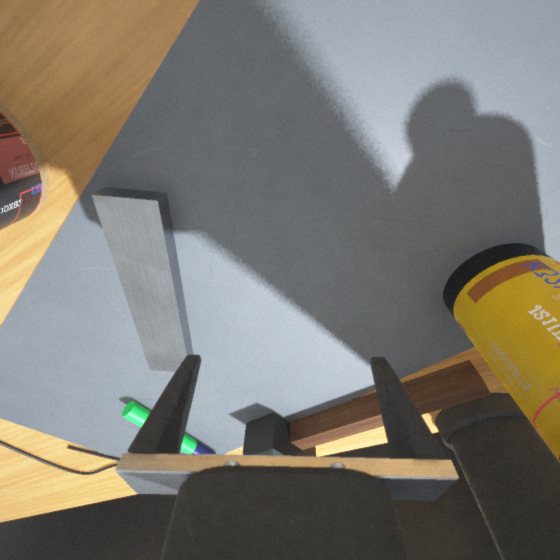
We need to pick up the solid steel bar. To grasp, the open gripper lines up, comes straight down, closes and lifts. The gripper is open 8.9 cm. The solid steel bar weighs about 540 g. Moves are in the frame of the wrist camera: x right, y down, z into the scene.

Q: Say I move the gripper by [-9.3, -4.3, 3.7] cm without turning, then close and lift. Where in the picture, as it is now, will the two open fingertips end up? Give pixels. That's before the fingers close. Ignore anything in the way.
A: [78, 277] and [210, 278]

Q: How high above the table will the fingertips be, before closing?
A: 0.8 cm

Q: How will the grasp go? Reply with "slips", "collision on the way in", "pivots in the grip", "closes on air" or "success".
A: success

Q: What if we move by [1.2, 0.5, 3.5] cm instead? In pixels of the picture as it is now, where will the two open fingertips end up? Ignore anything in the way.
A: [235, 350] and [371, 352]

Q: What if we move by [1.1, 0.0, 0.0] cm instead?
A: [222, 357] and [392, 359]

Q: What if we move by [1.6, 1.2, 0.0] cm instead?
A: [231, 380] and [401, 383]

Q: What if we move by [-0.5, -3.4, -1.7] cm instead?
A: [179, 294] and [372, 295]
